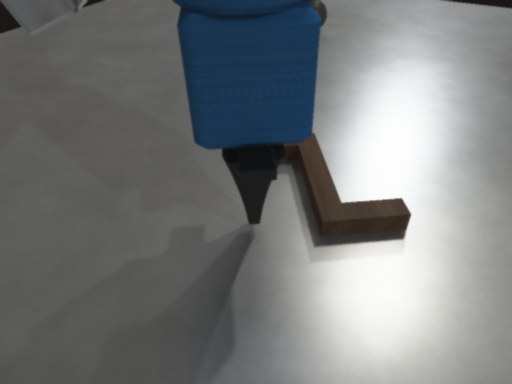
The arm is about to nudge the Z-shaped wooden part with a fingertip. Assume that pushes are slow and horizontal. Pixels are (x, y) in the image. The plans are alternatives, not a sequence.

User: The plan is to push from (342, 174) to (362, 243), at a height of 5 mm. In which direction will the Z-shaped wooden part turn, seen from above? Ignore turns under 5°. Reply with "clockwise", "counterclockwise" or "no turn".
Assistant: clockwise

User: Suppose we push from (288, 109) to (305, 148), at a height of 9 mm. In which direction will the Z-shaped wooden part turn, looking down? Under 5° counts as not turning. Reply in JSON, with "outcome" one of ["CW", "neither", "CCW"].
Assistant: {"outcome": "neither"}

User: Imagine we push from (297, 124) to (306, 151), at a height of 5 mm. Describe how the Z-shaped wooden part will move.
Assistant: It slides along with almost no turn.

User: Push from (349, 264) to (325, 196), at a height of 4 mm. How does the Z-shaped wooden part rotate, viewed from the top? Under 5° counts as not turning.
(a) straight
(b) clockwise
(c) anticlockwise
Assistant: a

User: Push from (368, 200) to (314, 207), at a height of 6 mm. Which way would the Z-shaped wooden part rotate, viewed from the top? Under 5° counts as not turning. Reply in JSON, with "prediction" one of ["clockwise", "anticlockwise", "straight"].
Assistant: {"prediction": "clockwise"}

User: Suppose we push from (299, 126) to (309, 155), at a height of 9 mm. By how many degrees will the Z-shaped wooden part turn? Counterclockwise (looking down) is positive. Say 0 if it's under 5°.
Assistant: 0

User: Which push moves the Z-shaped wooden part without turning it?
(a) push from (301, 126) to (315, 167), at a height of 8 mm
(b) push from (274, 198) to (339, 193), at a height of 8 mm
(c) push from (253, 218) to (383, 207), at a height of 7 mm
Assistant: (a)

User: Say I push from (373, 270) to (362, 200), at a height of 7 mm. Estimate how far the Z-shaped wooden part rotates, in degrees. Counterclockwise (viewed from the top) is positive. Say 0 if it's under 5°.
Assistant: 12

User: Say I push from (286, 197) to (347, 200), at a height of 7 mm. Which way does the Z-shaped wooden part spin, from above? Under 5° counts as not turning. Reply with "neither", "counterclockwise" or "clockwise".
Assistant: counterclockwise

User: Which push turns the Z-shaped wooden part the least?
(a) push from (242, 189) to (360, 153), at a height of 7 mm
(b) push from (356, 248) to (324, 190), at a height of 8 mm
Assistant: (b)
